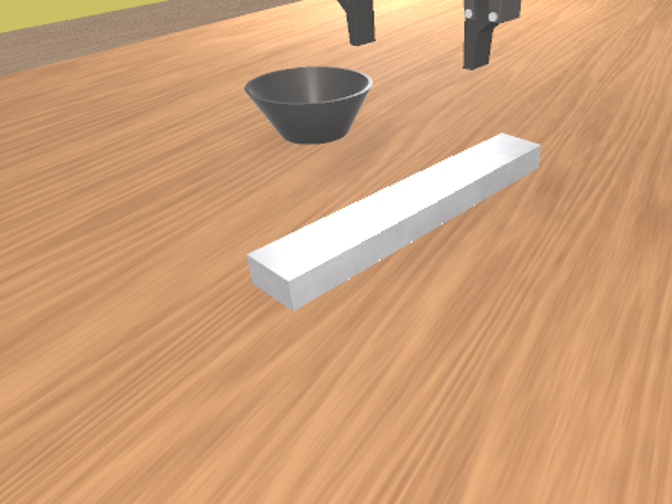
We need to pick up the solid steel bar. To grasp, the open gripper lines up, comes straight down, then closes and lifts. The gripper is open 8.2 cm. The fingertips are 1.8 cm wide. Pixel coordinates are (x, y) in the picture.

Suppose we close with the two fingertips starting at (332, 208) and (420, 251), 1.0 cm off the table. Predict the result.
It swings in the fingers, since they grip too far from its center of mass.
